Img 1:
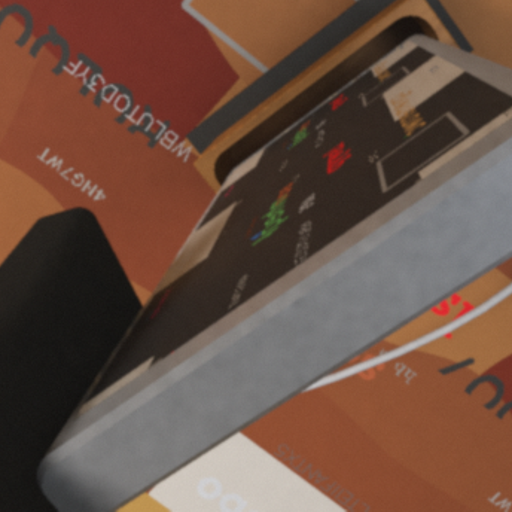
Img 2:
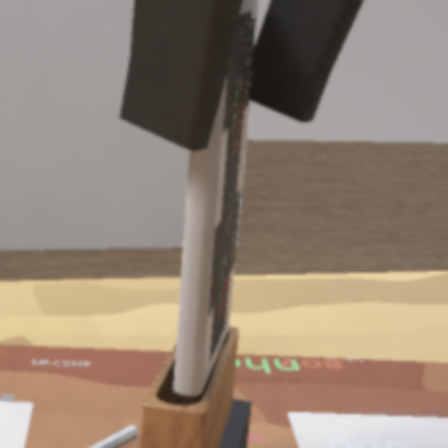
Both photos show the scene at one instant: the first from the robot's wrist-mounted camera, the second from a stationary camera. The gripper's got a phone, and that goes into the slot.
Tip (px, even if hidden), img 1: (329, 118)
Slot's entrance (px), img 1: (322, 110)
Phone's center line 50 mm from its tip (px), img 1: (323, 169)
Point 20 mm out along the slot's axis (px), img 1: (320, 124)
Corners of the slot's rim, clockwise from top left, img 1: (204, 165), (415, 5), (449, 51), (238, 206)
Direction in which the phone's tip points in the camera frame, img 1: [0.08, -0.23, 0.97]
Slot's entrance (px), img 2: (195, 361)
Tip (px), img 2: (203, 357)
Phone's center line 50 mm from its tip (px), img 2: (215, 198)
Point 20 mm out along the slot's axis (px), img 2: (200, 300)
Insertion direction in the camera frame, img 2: [-0.06, 0.92, 0.38]
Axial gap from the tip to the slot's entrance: 1.6 mm
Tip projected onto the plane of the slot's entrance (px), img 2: (203, 362)
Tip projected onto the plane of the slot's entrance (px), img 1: (329, 116)

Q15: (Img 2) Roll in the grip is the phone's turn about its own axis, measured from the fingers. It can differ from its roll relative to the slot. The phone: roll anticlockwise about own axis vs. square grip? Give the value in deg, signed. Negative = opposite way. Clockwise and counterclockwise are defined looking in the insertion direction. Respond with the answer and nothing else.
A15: 20.2

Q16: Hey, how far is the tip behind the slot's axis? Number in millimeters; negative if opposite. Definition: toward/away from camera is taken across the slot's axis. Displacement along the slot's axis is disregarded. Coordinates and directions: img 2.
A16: 0.0

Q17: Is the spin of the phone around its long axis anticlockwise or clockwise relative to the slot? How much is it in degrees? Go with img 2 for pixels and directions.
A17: 0.0°

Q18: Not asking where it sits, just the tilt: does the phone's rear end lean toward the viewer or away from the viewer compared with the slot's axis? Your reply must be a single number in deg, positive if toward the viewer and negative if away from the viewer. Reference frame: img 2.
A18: 0.4
